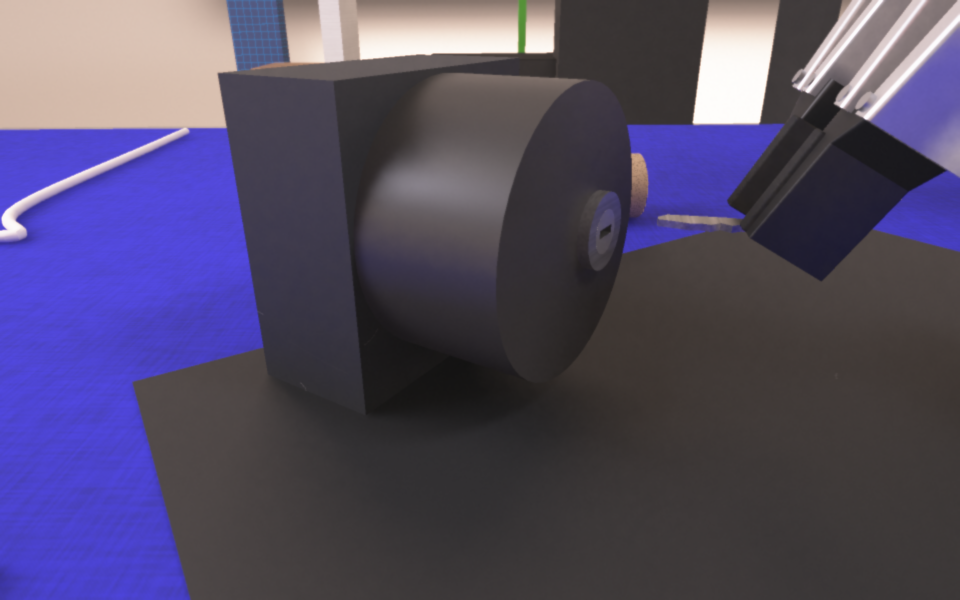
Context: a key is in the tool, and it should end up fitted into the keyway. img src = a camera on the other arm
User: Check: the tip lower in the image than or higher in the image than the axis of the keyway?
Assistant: higher
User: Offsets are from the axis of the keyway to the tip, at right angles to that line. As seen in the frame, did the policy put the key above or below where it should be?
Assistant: Above
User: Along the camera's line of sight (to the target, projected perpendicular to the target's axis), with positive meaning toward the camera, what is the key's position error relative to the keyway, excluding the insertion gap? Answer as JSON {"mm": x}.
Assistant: {"mm": -4}
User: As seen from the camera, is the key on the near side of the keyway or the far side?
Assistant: far
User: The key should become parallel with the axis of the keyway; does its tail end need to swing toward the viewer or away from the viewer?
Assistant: toward
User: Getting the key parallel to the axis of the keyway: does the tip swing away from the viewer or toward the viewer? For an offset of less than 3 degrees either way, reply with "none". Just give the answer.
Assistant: away
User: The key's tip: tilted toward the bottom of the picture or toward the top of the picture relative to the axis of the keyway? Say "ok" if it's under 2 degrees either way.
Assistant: down
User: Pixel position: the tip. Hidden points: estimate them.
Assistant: [657, 221]
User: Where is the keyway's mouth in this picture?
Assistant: [605, 231]
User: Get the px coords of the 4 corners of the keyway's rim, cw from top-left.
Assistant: [599, 231], [611, 223], [610, 232], [599, 240]
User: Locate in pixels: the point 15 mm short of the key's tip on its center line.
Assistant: [708, 224]
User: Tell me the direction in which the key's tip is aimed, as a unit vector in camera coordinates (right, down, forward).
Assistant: [-0.98, -0.08, 0.18]
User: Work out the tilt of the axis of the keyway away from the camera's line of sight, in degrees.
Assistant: 69.3
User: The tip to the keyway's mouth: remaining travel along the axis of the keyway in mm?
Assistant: 15 mm
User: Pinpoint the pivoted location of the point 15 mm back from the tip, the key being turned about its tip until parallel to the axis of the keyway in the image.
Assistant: [707, 229]
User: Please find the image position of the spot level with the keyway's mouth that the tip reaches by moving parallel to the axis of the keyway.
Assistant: [613, 214]
